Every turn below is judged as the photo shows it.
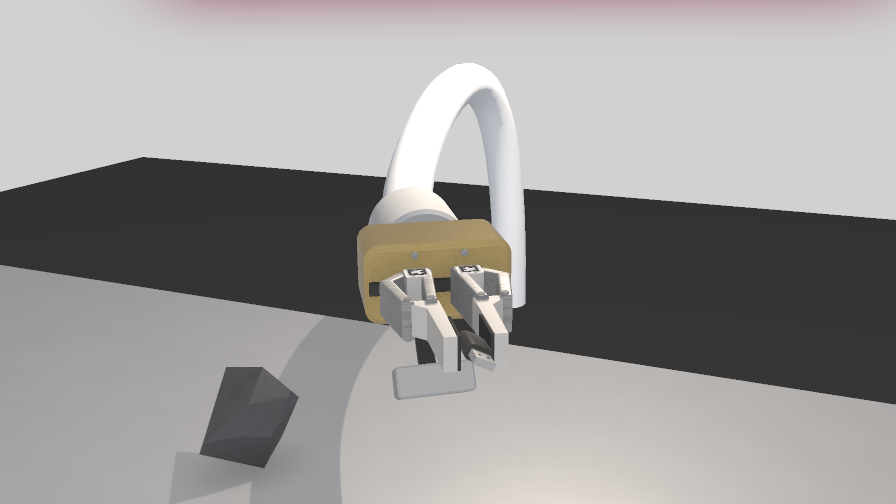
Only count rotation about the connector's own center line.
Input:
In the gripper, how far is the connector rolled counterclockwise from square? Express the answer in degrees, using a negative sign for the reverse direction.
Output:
-28
